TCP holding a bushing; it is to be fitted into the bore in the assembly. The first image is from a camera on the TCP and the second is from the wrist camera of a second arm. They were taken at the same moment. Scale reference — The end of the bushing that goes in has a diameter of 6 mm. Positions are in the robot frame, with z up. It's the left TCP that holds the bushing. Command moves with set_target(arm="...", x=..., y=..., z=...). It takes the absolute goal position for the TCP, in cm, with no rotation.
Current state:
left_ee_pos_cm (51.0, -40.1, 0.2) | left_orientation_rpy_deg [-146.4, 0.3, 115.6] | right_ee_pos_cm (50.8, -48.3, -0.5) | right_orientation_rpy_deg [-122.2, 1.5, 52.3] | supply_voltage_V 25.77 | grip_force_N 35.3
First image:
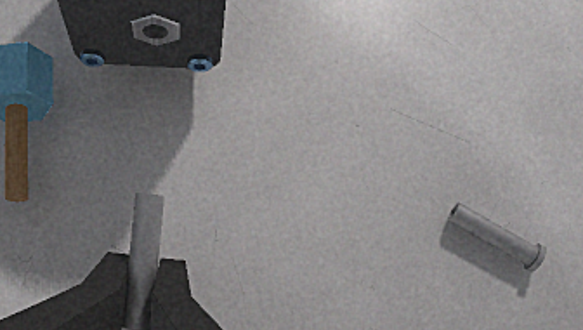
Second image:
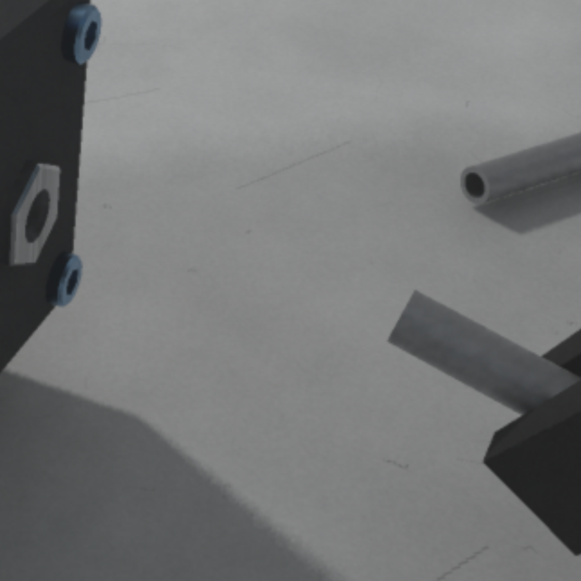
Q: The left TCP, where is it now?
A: (51.0, -40.1, 0.2)
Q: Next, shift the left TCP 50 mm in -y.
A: set_target(arm="left", x=51.0, y=-45.1, z=0.2)
